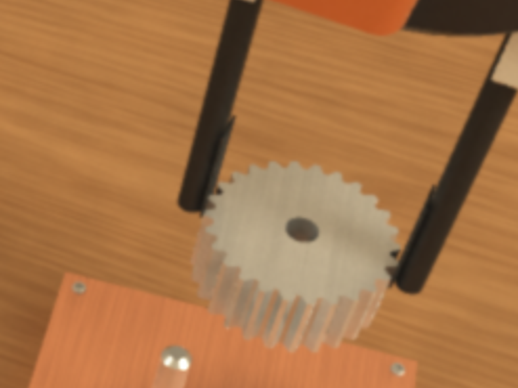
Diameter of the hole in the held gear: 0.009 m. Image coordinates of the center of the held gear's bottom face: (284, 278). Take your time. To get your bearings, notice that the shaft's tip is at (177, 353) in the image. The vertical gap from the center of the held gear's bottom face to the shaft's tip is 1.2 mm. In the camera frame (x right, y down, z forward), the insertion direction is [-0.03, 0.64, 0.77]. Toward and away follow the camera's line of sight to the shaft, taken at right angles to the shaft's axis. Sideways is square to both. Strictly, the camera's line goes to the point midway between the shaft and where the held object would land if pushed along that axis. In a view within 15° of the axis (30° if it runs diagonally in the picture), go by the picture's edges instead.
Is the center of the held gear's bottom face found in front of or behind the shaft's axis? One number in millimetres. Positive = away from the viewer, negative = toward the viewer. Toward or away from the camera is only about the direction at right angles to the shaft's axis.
36
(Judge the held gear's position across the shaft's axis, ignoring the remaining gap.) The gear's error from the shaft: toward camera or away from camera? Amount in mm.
Away from camera, 36 mm.
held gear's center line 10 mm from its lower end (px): (293, 254)
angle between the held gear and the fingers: 0.1°
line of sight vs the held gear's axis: 43.3°
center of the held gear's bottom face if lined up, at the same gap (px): (178, 350)
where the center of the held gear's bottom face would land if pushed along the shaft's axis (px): (283, 281)
